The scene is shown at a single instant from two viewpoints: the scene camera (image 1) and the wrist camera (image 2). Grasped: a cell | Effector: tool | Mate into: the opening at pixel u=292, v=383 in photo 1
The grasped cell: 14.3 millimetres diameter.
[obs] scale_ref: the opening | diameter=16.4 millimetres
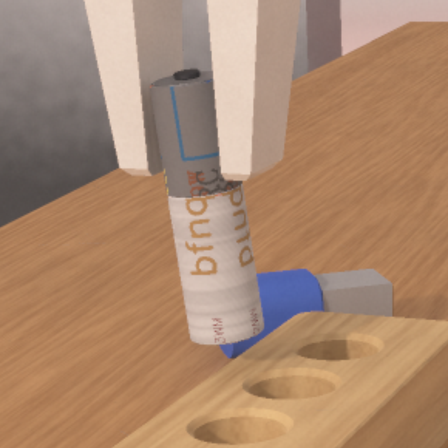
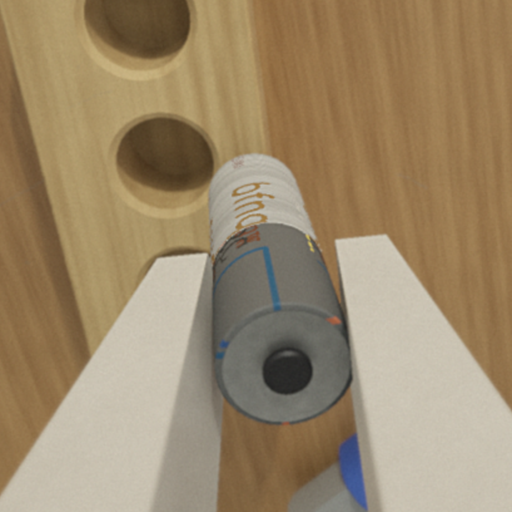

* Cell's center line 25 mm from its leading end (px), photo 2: [266, 262]
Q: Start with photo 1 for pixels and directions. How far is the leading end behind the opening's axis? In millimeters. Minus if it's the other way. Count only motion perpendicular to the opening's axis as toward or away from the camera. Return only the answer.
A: +9
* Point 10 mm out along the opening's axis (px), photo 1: [290, 332]
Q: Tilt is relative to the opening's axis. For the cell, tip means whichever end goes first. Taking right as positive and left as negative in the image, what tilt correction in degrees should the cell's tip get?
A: -6°
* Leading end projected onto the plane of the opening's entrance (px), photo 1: [229, 370]
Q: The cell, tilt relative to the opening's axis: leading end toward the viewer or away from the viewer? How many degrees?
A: 0°
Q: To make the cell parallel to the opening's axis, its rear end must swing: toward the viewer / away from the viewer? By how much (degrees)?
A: 0°
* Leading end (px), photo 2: [253, 196]
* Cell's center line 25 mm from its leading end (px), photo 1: [207, 208]
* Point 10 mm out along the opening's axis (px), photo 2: [156, 190]
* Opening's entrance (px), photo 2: [164, 167]
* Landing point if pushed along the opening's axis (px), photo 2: [254, 178]
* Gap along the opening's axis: 7 mm
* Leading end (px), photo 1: [227, 333]
